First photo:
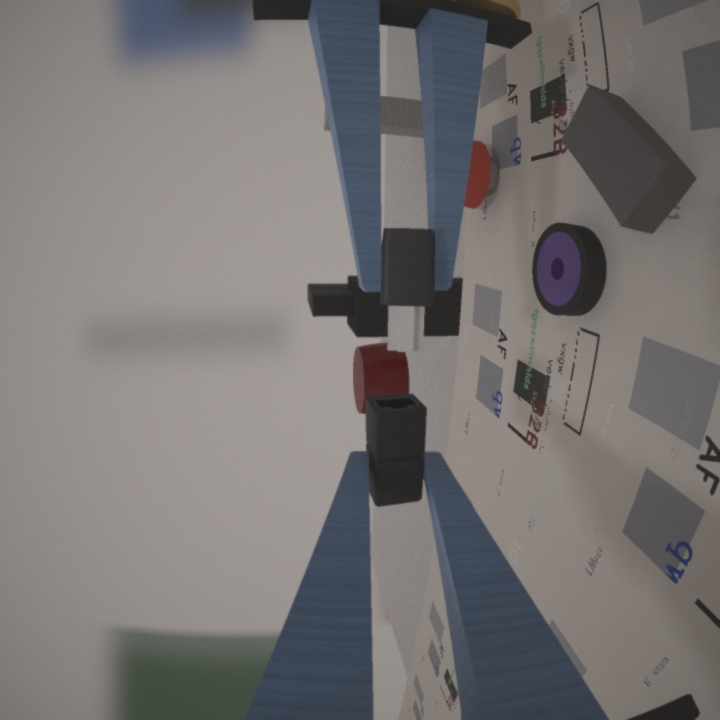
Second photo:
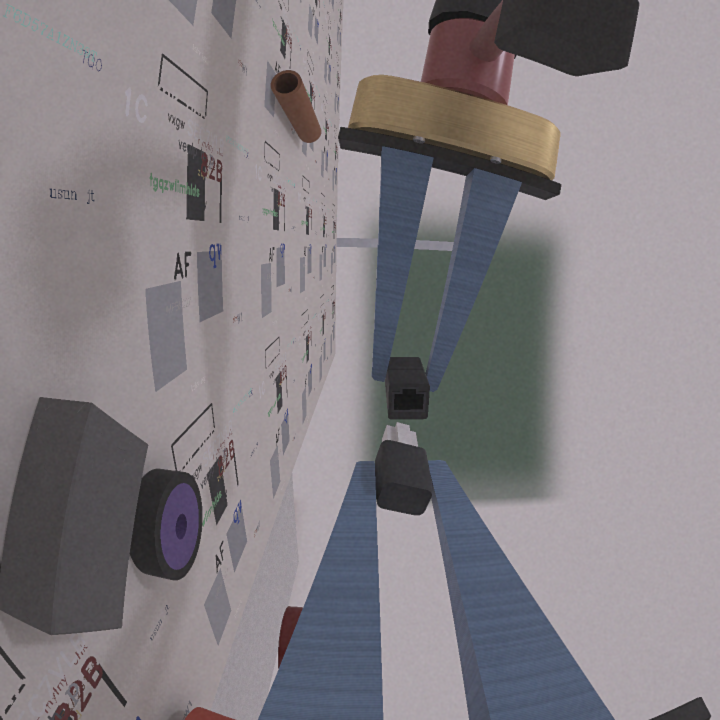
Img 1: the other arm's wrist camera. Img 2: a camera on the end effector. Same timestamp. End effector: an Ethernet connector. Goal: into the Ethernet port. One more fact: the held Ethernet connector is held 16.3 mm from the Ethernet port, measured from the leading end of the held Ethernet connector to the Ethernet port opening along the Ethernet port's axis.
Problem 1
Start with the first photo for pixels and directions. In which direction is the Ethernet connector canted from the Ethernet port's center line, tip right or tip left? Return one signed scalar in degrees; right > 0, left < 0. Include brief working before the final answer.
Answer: Tip at [404, 349]
30 mm back along its center line: [407, 258]
If it were straight, that would be at [405, 258]
The difference has a component of 1.6 px right
At about 3.07 px/mm, that's 1.6 / 3.07 = 0.5 mm
Its tail end leans asin(0.5 / 30) = 1° that way, so its tip points left
Answer: -1
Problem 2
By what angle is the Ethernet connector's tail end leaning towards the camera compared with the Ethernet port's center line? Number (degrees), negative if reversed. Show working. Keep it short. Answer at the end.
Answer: If it were straight, the Ethernet connector would be seen about 78° from end-on
It's seen about 79° from end-on
Its tail end leans 79 - 78 = 1° farther from the camera, so its tip points closer to the camera
Answer: -1
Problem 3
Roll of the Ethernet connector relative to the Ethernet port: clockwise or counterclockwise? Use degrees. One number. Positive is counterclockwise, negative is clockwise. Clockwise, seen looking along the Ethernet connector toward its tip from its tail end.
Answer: -15
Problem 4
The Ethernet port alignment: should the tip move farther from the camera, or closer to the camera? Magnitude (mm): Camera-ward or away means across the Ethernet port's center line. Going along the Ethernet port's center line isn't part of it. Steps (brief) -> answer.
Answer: The first photo: tip at [404, 349], Ethernet port at [395, 402]
The second photo: tip at [398, 435], Ethernet port at [408, 401]
Let g be the gap along the axis, d the offset away from the first photo's camera, and s the offset to the right in the first photo
s ≈ 2.9 mm
In the first photo it looks 18.0 mm out along the axis: 0.94 g + 0.33 d = 18.0
In the second photo it looks 11.9 mm out along the axis: 0.43 g + 0.78 d - 0.45 s = 11.9
Solving: g = 16.4 mm, d = 7.9 mm
Answer: 7.9 mm closer
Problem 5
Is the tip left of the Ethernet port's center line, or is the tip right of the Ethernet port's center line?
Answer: right
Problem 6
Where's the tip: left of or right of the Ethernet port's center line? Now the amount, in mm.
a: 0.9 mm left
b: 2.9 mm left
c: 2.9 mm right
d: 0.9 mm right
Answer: c
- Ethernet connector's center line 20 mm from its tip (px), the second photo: [401, 464]
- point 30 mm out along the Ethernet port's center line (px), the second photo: [416, 438]
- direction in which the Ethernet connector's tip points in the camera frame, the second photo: [0.04, -0.33, 0.94]
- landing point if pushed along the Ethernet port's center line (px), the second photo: [396, 416]
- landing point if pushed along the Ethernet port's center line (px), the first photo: [404, 395]
